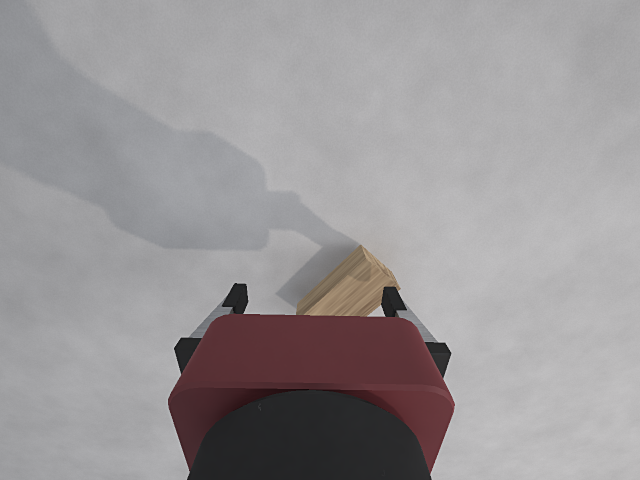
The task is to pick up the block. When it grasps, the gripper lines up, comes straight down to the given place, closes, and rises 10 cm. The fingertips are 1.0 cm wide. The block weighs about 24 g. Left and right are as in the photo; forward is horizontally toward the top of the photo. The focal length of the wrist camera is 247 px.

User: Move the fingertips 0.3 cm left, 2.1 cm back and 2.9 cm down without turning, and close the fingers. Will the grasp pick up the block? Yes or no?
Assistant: No
